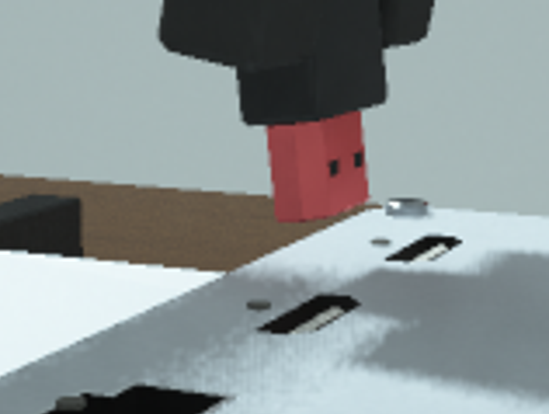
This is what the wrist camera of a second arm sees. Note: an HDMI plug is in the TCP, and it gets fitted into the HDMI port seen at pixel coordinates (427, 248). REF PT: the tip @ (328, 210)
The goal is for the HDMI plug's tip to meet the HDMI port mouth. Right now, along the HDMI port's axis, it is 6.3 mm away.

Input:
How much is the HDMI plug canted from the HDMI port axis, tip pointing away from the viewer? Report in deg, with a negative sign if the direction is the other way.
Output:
-3
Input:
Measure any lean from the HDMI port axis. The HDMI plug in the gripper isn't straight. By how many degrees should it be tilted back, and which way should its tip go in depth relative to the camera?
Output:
3°, tip away from the camera
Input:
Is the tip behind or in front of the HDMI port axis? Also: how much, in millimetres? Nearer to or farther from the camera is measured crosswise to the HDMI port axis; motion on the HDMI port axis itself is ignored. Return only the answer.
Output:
14.0 mm in front
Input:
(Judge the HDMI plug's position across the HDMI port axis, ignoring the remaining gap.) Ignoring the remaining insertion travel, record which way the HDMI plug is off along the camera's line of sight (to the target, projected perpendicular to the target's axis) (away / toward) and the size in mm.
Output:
Toward, 14.0 mm
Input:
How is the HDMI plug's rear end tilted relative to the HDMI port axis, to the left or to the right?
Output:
Left
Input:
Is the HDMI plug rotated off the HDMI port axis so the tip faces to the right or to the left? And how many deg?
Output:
7 degrees right
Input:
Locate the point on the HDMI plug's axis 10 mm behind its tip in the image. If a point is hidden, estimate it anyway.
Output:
(317, 103)
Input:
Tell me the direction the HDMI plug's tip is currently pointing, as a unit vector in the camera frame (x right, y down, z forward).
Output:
[0.11, 0.99, 0.09]
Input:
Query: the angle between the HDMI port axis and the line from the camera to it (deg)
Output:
78
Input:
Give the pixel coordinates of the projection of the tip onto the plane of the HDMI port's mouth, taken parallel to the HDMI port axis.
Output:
(328, 277)
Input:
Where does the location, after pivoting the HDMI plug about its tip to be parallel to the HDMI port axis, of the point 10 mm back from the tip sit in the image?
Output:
(329, 103)
